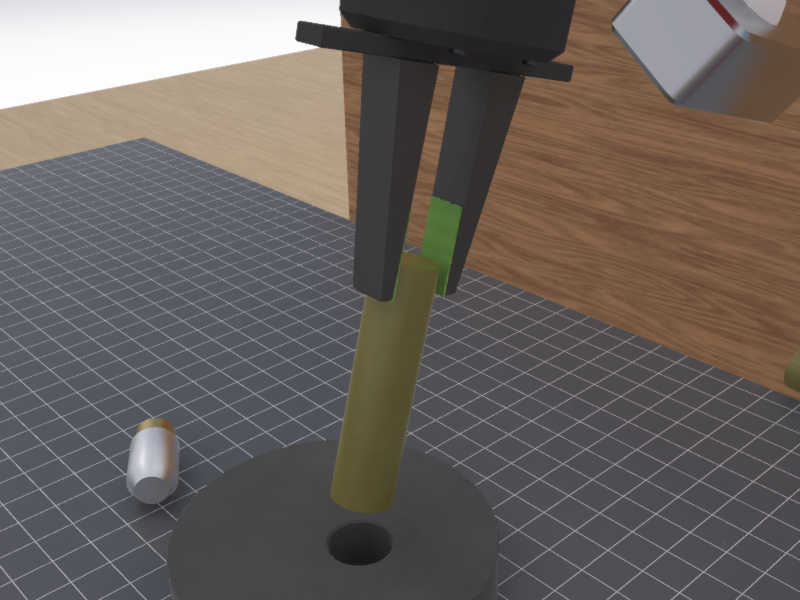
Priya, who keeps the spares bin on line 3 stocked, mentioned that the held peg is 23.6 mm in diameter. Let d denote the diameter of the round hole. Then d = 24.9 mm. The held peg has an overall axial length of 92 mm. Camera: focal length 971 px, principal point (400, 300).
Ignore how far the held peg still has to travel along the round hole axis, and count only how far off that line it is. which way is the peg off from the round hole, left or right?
right
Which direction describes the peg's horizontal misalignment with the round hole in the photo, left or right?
Right
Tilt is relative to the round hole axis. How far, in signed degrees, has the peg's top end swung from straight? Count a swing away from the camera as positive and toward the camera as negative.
+8°
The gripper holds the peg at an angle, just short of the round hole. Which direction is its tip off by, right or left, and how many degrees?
Left, 12 degrees
